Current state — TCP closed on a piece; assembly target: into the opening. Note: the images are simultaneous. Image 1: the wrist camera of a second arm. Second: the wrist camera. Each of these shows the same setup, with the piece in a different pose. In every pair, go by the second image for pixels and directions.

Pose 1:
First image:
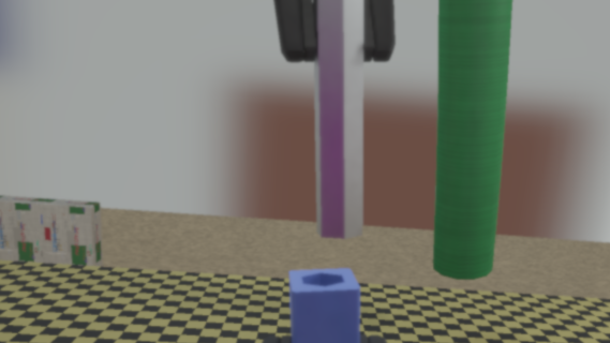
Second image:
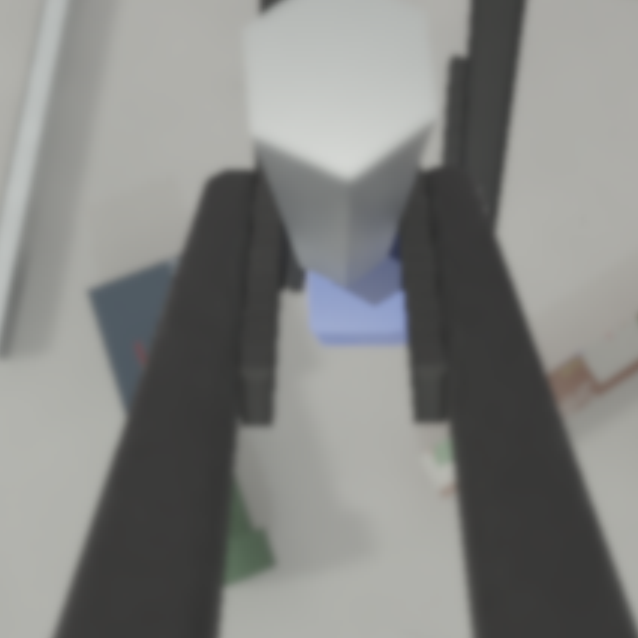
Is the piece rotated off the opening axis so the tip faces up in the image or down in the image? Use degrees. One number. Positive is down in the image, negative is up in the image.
0
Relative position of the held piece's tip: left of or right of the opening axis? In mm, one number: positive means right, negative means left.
-3.2
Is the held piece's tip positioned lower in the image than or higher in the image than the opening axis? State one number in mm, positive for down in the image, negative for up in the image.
-1.2
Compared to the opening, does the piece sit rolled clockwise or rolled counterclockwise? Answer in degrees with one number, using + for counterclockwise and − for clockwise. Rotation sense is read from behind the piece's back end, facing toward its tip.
+5
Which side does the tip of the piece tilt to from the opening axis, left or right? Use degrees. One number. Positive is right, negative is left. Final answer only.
0
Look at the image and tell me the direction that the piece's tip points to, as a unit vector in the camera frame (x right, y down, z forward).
[-0.01, 0.26, 0.96]

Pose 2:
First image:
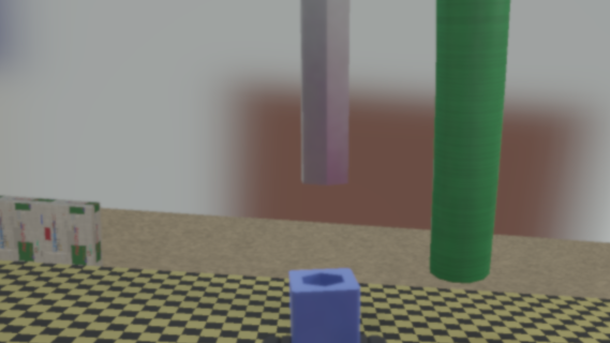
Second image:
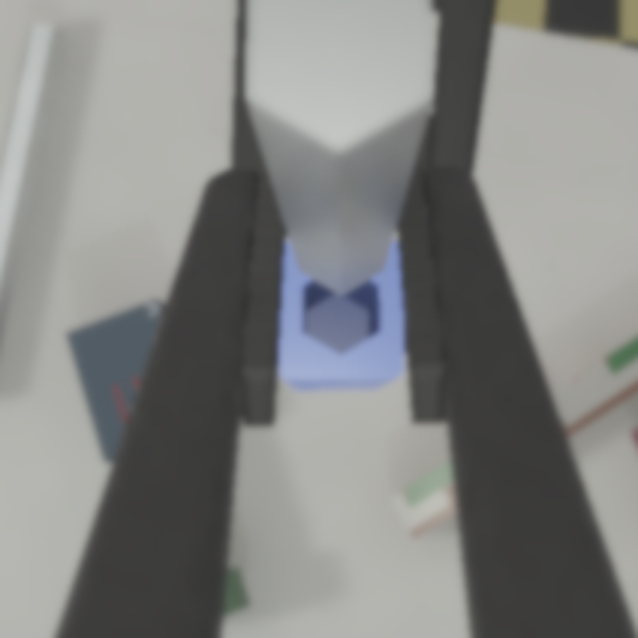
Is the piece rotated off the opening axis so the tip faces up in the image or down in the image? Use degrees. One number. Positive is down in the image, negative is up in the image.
0
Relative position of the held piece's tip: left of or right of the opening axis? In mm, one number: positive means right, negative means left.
-0.2
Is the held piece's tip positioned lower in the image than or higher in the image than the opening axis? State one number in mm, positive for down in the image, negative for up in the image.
-4.5
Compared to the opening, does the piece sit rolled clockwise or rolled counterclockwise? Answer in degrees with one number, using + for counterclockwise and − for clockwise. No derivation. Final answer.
-1
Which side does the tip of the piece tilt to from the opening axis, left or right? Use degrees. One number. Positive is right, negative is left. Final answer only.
+1
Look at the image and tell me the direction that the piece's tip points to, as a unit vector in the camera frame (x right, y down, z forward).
[-0.01, 0.28, 0.96]

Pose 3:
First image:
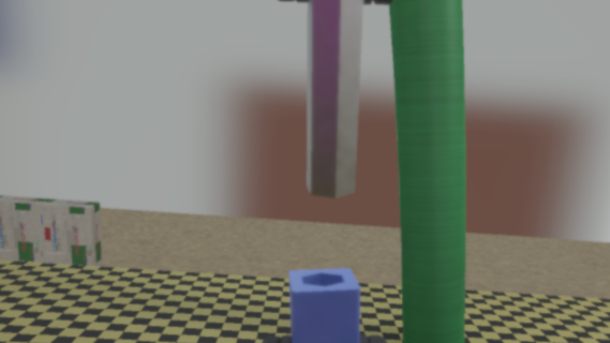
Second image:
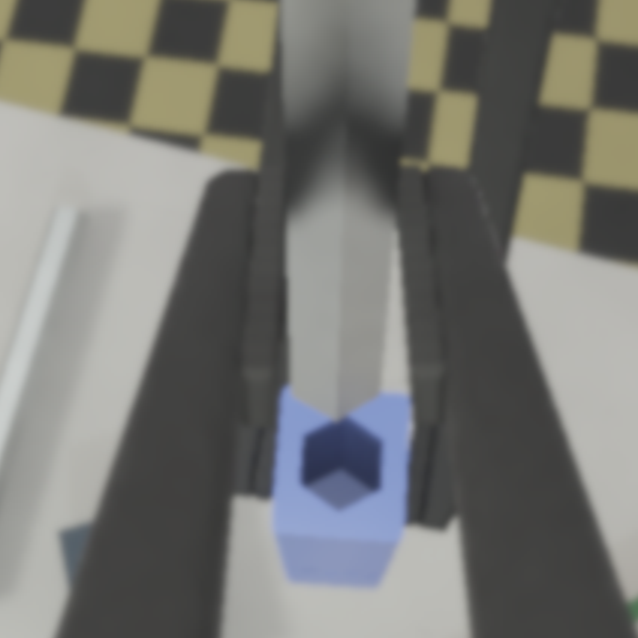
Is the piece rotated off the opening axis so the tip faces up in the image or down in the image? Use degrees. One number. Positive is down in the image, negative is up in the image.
+12
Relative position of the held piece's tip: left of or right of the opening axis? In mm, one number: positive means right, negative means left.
-0.8
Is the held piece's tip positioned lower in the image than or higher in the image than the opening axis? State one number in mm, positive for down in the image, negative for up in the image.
-5.4
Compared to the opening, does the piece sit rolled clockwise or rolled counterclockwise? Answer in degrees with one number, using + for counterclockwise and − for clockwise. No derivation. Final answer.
+5
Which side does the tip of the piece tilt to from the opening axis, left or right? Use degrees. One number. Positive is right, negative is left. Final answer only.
0
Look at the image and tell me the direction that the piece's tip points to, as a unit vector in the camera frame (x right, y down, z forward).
[-0.02, 0.61, 0.79]

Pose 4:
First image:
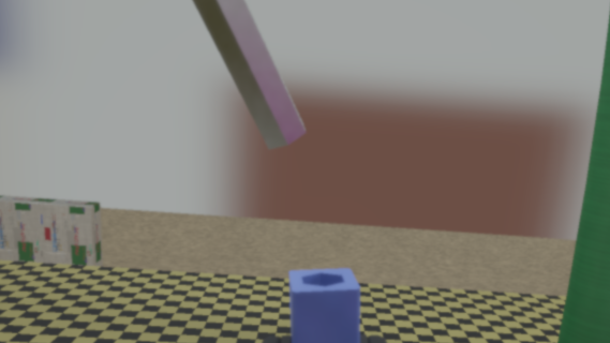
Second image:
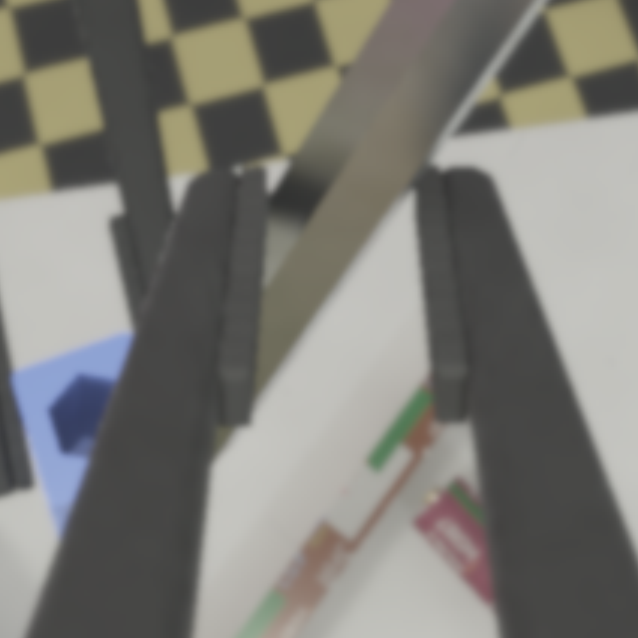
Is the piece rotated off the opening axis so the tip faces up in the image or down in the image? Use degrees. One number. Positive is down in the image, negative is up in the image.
+22
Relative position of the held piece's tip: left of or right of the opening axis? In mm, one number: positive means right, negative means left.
+8.5
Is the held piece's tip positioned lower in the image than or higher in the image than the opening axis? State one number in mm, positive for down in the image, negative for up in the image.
+5.1
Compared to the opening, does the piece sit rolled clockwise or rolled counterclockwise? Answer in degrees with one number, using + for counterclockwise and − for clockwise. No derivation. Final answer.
-2
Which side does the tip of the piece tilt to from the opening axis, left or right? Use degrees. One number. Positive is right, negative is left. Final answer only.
-17
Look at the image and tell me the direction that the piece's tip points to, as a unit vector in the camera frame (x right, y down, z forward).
[-0.41, 0.70, 0.58]
